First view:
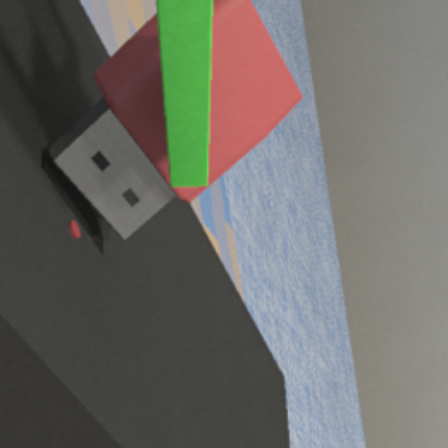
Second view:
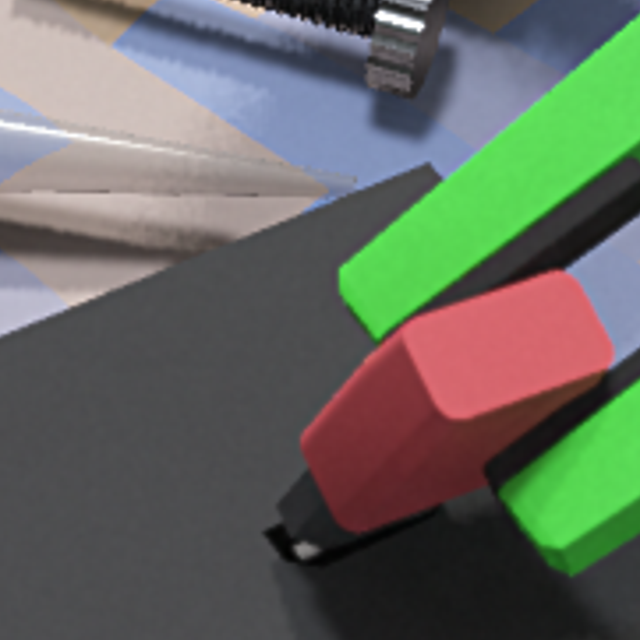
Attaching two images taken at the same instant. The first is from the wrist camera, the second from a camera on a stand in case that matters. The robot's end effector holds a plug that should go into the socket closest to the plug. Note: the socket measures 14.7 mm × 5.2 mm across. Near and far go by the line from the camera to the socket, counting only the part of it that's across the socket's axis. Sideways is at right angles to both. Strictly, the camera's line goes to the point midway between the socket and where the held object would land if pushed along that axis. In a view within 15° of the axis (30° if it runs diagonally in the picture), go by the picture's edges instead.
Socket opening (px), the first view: (74, 198)
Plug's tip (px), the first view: (84, 193)
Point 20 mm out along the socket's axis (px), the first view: (223, 137)
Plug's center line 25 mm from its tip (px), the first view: (247, 47)
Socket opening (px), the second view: (361, 518)
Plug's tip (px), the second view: (363, 506)
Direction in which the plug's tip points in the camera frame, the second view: [-0.40, 0.61, 0.69]
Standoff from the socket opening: 1.5 mm
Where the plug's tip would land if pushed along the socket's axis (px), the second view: (361, 518)
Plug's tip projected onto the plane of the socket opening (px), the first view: (74, 198)
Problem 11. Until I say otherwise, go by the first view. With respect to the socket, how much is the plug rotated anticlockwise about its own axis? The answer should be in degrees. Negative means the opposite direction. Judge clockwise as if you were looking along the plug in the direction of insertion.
-0.6
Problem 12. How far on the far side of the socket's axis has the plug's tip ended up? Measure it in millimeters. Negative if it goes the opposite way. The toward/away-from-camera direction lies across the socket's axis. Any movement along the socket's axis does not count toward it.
0.1
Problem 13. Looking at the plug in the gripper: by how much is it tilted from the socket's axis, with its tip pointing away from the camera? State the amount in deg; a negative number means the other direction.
-12.3
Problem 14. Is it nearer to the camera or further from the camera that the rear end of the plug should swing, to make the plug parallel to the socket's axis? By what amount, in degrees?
Nearer, 12.3°
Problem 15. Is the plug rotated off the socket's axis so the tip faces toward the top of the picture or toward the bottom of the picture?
Down
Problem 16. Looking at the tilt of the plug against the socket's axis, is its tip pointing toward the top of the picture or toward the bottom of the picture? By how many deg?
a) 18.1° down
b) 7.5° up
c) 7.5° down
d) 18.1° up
a
